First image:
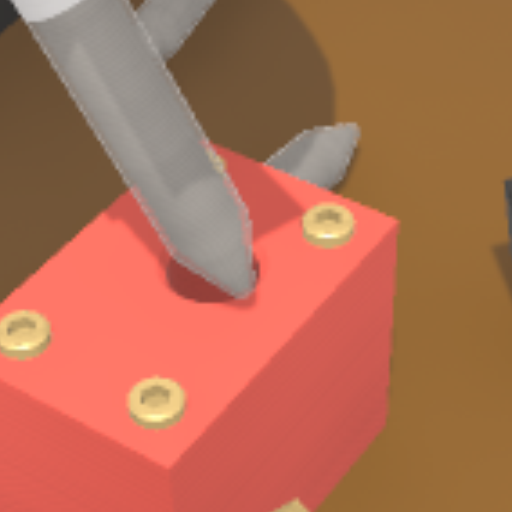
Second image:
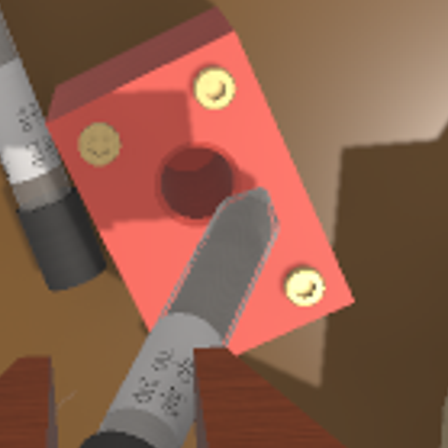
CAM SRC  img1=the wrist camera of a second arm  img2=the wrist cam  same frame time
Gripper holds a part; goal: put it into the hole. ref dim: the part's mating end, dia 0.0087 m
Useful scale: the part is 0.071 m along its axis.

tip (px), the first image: x=245, y=292
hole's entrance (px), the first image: x=212, y=263
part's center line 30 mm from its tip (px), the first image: x=95, y=42
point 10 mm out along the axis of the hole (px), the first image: x=207, y=190
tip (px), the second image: x=261, y=194
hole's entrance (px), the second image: x=197, y=184
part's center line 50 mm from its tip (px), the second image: x=147, y=424
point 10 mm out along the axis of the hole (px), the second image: x=202, y=201
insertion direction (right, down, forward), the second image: [0.00, -0.36, 0.93]
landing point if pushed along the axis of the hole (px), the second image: x=258, y=189
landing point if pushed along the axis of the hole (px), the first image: x=246, y=313
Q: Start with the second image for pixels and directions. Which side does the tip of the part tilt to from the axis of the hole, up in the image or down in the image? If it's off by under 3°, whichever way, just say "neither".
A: up
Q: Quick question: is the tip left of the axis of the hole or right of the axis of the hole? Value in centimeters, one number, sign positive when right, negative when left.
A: 0.84
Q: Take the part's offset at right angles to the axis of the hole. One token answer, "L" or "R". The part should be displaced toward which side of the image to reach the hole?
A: L
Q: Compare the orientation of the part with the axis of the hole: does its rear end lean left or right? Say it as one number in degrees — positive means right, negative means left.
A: -19
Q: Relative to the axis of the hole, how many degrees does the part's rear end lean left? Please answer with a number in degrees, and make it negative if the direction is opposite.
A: 19
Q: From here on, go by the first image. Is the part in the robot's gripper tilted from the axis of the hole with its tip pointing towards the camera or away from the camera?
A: towards
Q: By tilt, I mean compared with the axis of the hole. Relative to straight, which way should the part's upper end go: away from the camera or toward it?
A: Its upper end should go toward the camera.
